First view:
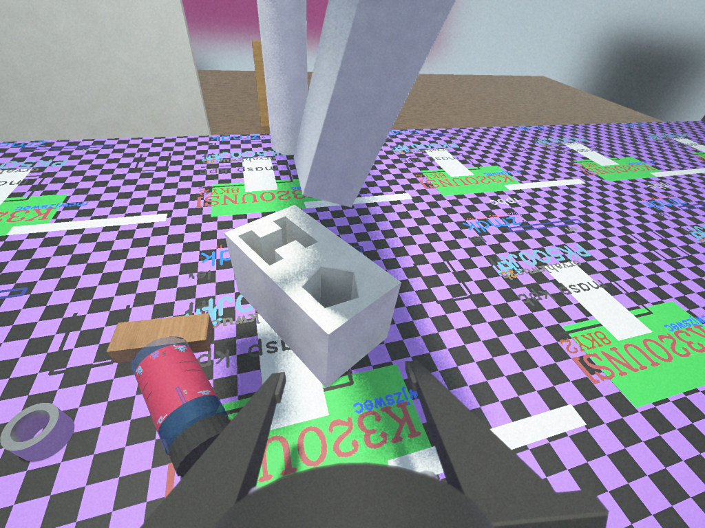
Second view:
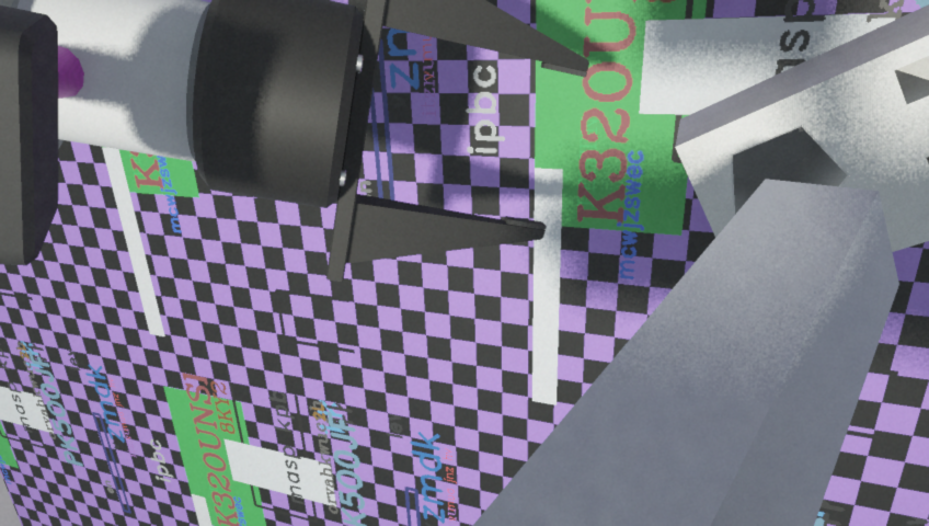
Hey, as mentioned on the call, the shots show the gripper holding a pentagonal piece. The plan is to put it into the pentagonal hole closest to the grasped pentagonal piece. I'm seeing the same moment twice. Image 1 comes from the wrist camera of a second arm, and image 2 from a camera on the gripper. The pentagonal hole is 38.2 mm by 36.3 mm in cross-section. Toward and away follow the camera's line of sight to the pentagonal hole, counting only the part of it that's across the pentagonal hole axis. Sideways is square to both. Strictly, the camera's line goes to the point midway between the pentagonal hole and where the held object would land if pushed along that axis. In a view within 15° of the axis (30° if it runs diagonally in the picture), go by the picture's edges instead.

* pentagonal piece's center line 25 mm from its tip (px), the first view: (344, 138)
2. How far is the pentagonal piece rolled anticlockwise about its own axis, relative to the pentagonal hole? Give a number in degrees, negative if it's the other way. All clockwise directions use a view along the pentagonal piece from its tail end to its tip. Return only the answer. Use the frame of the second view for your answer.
-25
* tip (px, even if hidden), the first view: (329, 178)
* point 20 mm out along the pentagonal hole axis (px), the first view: (333, 262)
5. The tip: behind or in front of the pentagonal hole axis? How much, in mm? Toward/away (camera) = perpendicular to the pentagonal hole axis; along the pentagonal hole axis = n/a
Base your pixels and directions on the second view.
6 mm in front
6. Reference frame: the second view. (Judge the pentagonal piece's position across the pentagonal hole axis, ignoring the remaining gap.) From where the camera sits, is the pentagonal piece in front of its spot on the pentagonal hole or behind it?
in front
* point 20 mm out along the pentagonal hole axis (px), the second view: (790, 197)
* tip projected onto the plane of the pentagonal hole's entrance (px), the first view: (326, 288)
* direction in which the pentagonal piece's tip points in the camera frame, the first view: [-0.31, 0.48, 0.82]
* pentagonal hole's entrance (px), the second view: (783, 182)
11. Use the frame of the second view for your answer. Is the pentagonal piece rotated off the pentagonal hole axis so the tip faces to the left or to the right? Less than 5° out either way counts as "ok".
right
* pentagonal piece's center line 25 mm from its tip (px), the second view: (782, 292)
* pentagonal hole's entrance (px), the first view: (332, 284)
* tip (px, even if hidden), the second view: (812, 243)
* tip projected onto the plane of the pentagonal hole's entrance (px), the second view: (777, 168)
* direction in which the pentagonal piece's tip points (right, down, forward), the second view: [0.62, -0.45, 0.64]
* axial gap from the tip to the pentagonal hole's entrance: 80 mm
